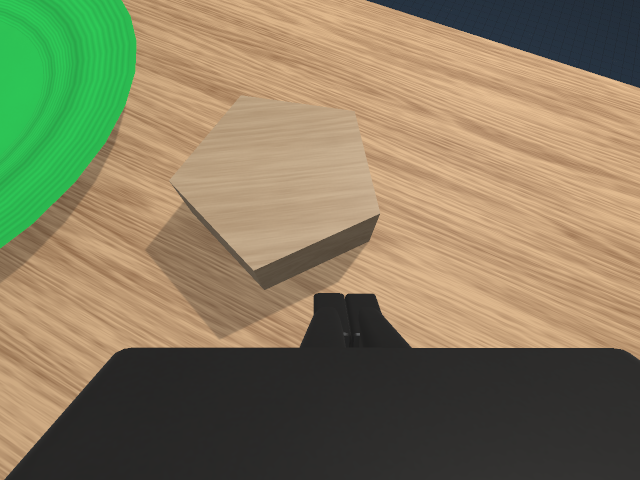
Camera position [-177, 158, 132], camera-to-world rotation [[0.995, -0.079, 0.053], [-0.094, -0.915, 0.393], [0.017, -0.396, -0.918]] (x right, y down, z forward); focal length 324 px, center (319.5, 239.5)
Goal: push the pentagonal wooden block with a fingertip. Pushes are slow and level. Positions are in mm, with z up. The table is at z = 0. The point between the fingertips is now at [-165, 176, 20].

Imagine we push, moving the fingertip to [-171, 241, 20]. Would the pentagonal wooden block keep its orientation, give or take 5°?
No

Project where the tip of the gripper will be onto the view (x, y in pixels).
[311, 164]

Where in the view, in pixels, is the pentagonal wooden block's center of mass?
[283, 186]

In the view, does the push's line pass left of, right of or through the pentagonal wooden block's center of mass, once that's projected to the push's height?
Right of it

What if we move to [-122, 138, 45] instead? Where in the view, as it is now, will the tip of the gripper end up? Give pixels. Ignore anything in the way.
[558, 450]

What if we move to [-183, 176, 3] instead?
[295, 330]

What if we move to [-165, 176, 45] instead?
[351, 302]
